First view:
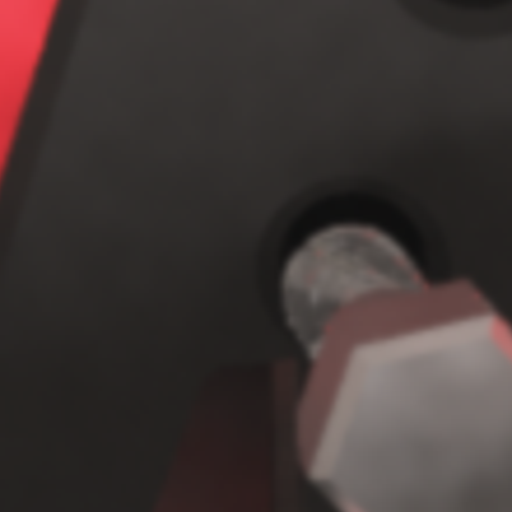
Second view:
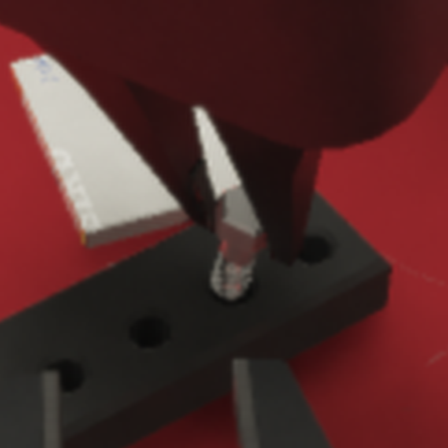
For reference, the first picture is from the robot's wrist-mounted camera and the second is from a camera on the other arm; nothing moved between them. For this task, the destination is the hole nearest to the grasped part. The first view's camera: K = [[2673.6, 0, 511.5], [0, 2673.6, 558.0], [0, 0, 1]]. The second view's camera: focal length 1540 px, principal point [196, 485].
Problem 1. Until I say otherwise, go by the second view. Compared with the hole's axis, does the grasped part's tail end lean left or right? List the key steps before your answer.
Tip at [228, 284]
20 mm back along its center line: [246, 225]
If it were straight, that would be at [229, 217]
The difference has a component of 17.8 px right
At about 4.91 px/mm, that's 17.8 / 4.91 = 3.6 mm
Its tail end leans asin(3.6 / 20) = 10° that way, so its tip points left
Answer: right

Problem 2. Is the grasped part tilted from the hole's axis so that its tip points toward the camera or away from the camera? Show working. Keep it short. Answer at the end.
If it were straight, the grasped part would be seen about 42° from end-on
It's seen about 38° from end-on
Its tail end leans 42 - 38 = 4° toward the camera, so its tip points away from the camera
Answer: away
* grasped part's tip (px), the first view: [347, 287]
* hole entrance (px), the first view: [353, 270]
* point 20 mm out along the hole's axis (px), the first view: [353, 401]
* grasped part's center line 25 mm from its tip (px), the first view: [442, 440]
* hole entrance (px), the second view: [232, 285]
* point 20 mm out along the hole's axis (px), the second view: [232, 219]
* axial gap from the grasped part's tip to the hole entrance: 0.9 mm
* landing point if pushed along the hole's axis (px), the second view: [228, 286]
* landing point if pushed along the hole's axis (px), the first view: [347, 282]

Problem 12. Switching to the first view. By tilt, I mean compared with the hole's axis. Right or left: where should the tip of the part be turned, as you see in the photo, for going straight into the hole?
right

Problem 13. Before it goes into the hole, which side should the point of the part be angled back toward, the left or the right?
It should be angled back toward the right.
